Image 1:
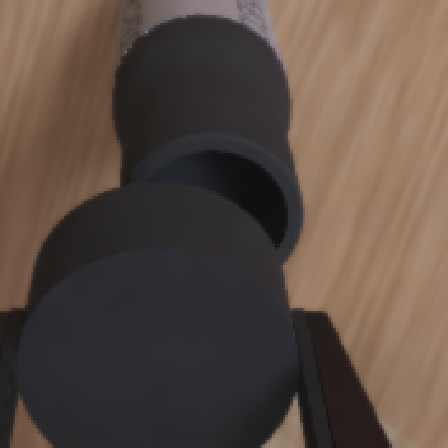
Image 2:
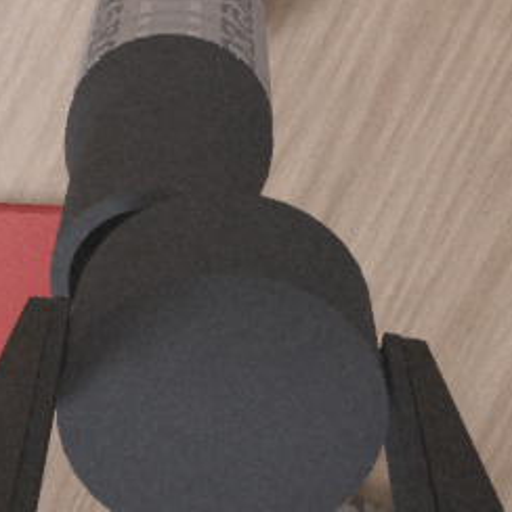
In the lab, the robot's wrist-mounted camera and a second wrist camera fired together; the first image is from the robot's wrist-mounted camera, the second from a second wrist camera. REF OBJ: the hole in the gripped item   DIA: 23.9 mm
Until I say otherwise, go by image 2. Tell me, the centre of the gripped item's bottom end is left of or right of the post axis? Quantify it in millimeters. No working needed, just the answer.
Right, 6.5 mm
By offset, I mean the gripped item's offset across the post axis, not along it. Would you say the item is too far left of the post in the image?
No
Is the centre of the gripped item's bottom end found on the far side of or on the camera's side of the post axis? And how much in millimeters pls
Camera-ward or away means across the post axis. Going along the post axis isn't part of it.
Camera's side, 2.9 mm
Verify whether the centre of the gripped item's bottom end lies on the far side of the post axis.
No
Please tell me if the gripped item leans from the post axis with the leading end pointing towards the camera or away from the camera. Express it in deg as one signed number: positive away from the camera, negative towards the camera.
0
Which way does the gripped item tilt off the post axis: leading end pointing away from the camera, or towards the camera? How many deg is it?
0°
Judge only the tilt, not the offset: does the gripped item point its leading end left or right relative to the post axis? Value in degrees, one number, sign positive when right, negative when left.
0
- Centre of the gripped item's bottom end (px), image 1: [157, 291]
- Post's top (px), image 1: [210, 218]
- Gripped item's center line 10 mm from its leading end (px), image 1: [157, 362]
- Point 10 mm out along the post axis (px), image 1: [216, 278]
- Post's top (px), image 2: [157, 284]
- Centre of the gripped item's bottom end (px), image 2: [222, 318]
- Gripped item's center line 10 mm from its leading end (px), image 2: [222, 404]
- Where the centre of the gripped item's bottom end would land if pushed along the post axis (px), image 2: [222, 262]
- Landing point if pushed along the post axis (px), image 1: [157, 244]
